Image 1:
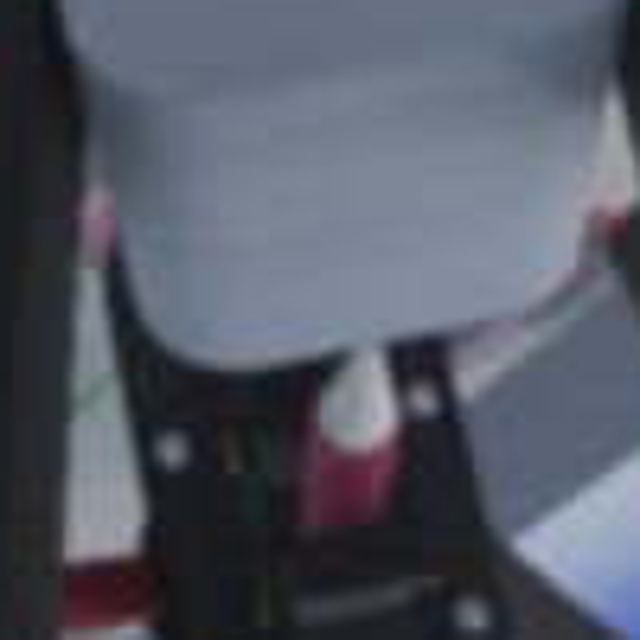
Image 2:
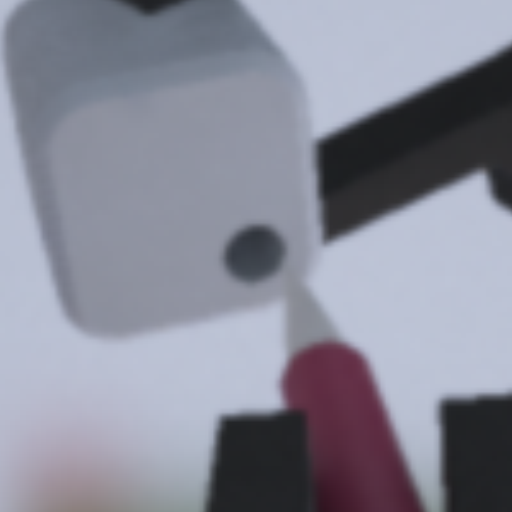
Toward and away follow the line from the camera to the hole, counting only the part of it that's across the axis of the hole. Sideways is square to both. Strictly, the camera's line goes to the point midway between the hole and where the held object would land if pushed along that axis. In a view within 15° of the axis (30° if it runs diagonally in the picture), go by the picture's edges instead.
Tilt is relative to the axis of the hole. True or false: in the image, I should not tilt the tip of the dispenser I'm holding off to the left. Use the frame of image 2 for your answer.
False

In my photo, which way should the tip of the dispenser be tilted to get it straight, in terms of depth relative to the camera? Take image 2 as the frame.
Toward the camera

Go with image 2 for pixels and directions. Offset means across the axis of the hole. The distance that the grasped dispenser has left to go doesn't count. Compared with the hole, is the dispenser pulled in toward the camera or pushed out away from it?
Pulled in

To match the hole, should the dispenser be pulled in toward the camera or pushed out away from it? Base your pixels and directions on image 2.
Pushed out

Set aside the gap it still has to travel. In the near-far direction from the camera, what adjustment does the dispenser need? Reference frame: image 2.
Move it farther from the camera.
